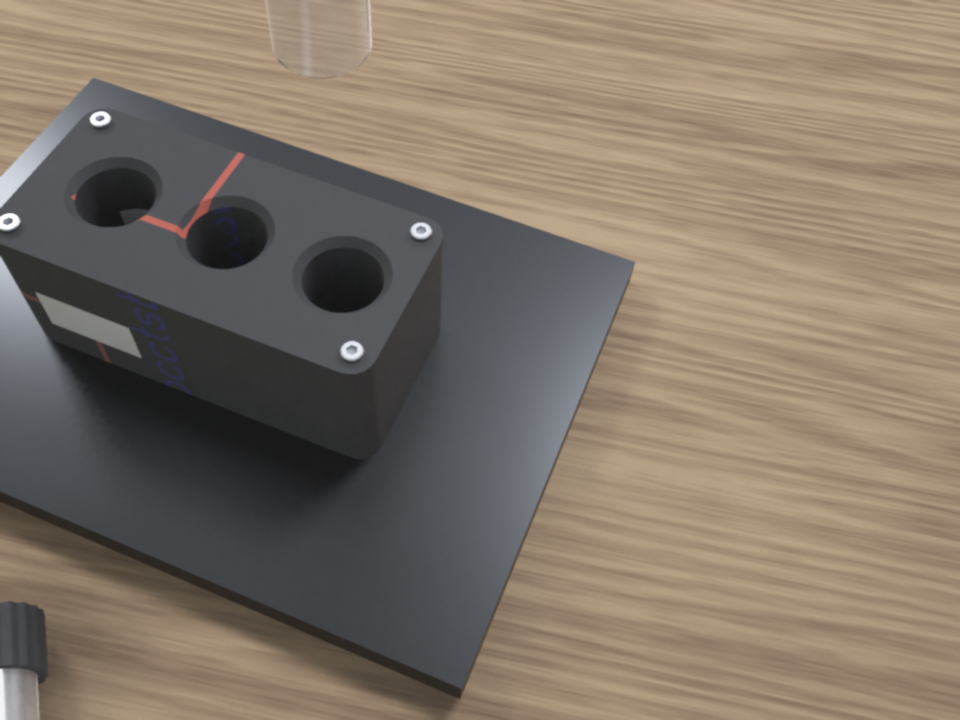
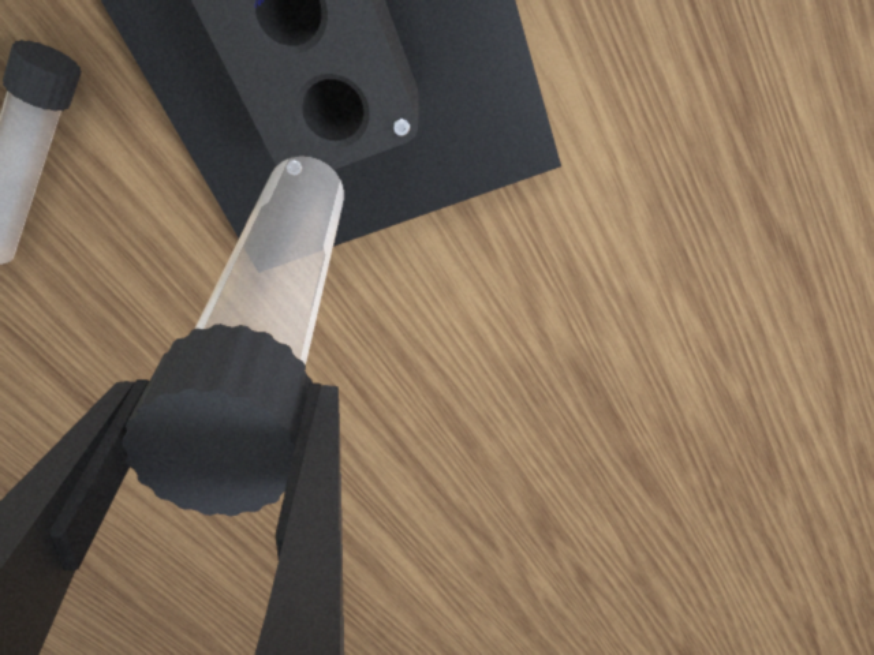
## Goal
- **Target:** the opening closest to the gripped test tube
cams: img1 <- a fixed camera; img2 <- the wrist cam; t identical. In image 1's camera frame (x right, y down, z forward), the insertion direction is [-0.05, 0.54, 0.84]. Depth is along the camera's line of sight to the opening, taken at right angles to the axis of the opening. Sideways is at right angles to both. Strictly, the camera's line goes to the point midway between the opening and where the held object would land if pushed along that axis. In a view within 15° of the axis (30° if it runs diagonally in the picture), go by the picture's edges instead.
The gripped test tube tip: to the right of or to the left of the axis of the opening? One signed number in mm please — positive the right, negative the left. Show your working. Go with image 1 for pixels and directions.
Tip at (322, 48), opening at (342, 274)
Gap along the axis ≈ 65.7 mm
Pushed straight in, it lands at (346, 273)
Its miss has a component of 3.7 px to the right
Scale that way ≈ 4.28 px/mm
Offset = 3.7 / 4.28 = 0.9 mm
Answer: 0.9

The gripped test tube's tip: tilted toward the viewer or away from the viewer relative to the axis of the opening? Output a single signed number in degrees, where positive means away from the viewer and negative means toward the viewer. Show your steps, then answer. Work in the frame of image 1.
If it were straight, the gripped test tube would be seen about 50° from end-on
It's seen about 50° from end-on
Its back end leans 50 - 50 = 0°
Answer: 0
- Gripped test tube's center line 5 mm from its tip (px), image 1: (320, 25)
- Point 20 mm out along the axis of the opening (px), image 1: (336, 218)
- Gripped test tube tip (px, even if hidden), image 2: (306, 191)
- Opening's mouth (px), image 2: (332, 112)
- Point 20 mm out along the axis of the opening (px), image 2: (325, 131)
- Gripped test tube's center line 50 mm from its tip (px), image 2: (268, 299)
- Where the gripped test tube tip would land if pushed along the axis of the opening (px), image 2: (335, 113)
